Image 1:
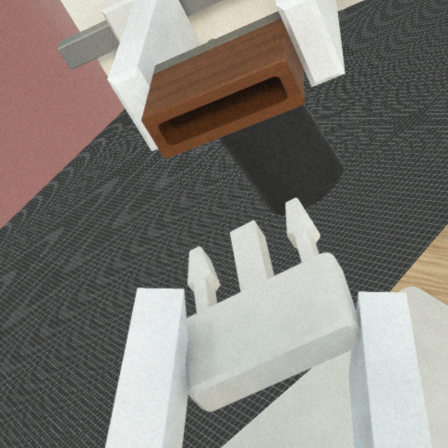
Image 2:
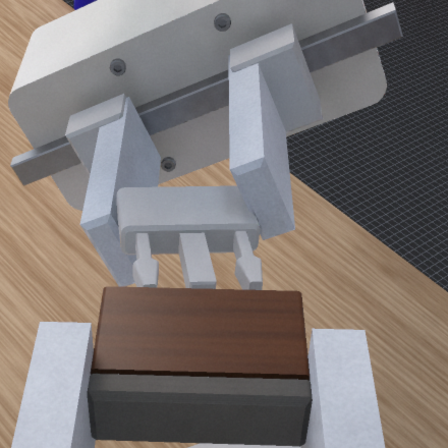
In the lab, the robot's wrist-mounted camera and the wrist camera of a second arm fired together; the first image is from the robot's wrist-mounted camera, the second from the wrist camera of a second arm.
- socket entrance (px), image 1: (221, 112)
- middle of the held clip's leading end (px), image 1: (247, 233)
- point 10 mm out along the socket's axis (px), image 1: (219, 134)
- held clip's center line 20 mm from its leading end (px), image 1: (259, 292)
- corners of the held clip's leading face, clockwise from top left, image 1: (188, 251), (296, 196), (307, 214), (200, 267)
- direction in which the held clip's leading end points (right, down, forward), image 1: [-0.11, -0.68, 0.73]
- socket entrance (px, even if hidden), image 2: (201, 312)
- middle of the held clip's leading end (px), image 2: (202, 292)
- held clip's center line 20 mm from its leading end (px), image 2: (191, 244)
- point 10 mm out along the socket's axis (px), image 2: (202, 279)
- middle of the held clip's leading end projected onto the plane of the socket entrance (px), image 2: (200, 373)
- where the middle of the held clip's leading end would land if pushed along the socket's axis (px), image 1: (250, 168)

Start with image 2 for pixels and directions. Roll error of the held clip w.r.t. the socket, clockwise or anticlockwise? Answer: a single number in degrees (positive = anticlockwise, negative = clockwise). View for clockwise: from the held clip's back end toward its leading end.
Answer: 3

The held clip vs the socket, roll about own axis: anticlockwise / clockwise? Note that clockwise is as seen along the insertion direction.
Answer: anticlockwise

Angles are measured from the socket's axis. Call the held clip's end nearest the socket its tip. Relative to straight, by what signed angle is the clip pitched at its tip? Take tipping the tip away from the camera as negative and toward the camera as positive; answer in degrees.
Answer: +4°

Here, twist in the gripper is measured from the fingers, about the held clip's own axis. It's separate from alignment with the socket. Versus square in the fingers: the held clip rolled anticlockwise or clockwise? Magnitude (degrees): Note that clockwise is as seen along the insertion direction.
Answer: anticlockwise, 27°

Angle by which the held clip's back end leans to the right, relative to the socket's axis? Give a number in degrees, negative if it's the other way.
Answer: -9

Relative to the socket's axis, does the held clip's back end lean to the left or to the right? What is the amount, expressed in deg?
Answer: left, 9°

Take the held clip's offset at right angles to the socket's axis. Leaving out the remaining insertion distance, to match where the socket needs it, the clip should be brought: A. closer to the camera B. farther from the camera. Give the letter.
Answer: A
